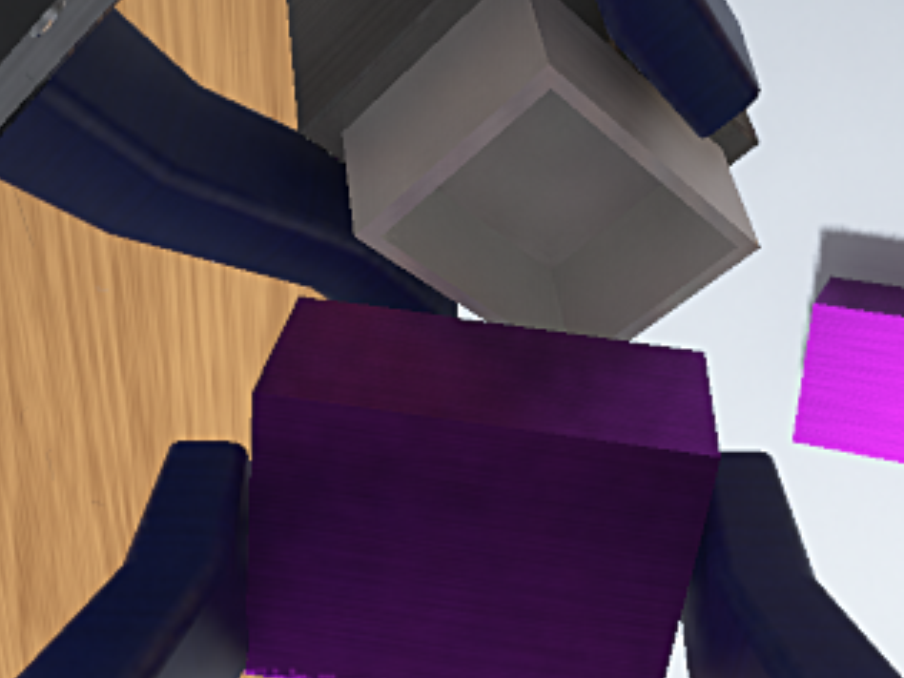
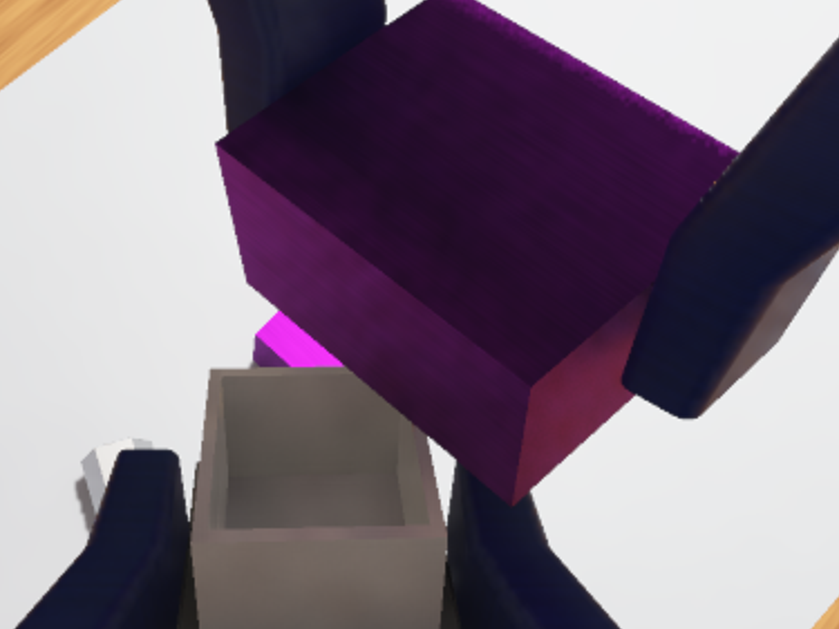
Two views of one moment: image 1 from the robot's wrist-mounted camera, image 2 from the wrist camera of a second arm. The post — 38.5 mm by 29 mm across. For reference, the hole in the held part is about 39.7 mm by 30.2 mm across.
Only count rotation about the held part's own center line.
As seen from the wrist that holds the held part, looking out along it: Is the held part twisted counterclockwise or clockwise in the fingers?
clockwise
